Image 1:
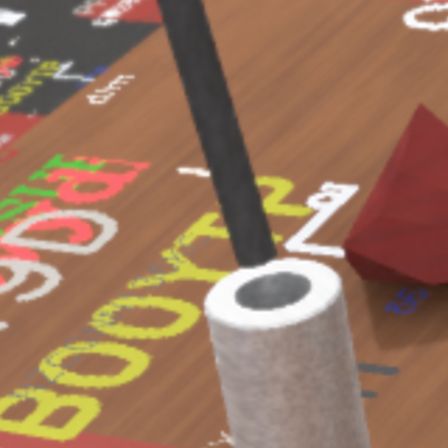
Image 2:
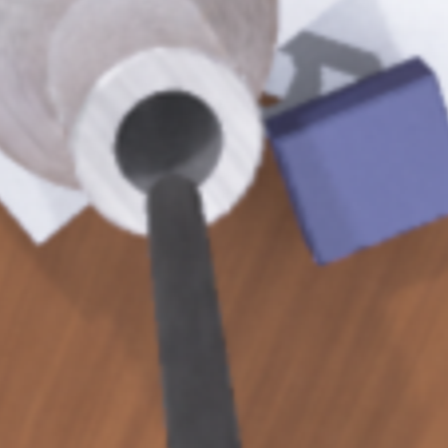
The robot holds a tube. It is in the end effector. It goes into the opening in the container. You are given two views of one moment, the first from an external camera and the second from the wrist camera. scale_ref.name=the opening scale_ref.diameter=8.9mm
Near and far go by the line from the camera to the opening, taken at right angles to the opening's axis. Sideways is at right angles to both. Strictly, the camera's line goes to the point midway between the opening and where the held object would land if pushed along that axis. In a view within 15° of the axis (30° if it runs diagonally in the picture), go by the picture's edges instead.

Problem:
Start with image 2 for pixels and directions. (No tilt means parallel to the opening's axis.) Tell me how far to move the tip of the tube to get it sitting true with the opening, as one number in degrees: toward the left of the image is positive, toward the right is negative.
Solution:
6°
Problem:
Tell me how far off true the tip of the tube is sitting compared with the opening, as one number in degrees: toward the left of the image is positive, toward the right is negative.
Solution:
-6°
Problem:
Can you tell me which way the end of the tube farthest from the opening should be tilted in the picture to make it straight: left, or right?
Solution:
Right
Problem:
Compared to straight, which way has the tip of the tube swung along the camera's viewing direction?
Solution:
Toward the camera
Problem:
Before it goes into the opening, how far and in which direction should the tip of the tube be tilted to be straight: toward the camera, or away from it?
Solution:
2° away from the camera
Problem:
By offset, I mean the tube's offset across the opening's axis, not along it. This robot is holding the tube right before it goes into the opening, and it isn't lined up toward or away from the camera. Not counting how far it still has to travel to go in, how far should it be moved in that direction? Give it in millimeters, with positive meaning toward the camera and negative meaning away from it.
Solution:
+3 mm
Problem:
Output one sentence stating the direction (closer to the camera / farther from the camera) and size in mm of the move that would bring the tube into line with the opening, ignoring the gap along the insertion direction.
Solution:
Move it 3 mm closer to the camera.
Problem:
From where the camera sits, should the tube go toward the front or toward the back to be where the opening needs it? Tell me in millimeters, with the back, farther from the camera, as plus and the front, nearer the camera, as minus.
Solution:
-3 mm
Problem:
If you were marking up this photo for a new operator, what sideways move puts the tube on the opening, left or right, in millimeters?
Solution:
Right, 2 mm
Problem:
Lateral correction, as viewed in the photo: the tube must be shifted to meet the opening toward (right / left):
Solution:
Right
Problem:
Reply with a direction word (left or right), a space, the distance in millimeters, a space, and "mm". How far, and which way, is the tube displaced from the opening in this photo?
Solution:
left 2 mm
